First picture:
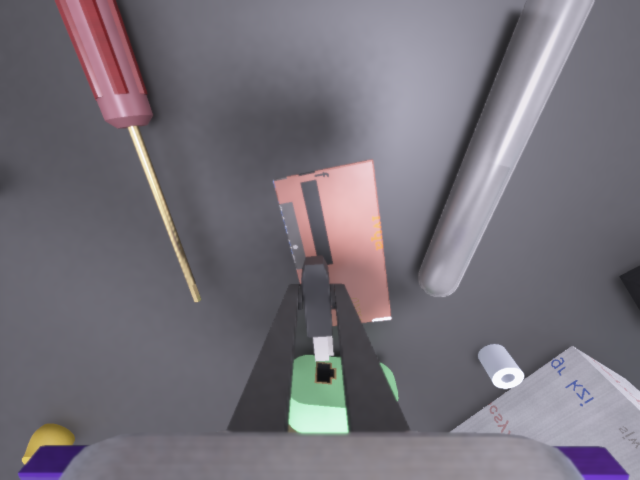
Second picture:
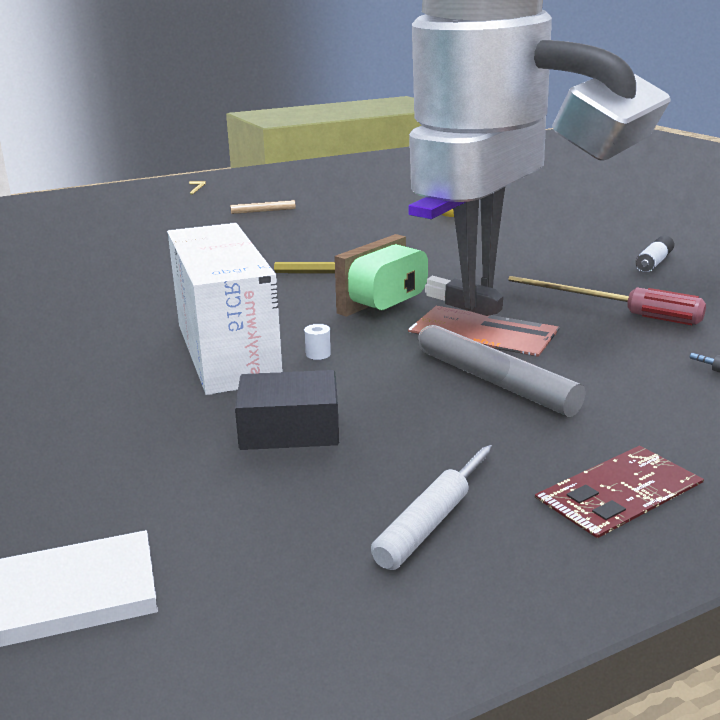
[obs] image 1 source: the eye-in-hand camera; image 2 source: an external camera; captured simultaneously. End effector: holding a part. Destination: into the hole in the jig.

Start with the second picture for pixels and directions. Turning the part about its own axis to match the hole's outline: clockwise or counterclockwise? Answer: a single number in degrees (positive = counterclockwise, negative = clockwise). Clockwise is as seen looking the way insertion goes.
-3
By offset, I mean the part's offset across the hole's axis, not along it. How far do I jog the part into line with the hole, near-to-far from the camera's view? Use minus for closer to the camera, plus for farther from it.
-1.3 mm
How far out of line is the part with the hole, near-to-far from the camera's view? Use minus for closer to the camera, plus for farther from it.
+1.3 mm
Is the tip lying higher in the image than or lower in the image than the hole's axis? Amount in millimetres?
0.9 mm higher
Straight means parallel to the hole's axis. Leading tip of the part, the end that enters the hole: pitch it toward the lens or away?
Away
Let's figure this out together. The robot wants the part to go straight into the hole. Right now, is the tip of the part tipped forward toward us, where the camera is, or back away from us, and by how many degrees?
Forward toward us, 8 degrees.
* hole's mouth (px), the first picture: (323, 372)
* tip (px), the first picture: (322, 352)
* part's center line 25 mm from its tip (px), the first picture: (318, 310)
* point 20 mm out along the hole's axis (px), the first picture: (326, 343)
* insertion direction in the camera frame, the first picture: [-0.04, 0.90, 0.43]
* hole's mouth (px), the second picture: (410, 281)
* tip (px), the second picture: (429, 285)
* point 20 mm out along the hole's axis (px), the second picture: (435, 288)
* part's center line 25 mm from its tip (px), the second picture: (463, 294)
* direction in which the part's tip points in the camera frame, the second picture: [-0.82, -0.28, 0.50]
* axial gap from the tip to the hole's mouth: 13.9 mm
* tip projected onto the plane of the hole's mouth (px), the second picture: (412, 280)
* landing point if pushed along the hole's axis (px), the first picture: (320, 372)
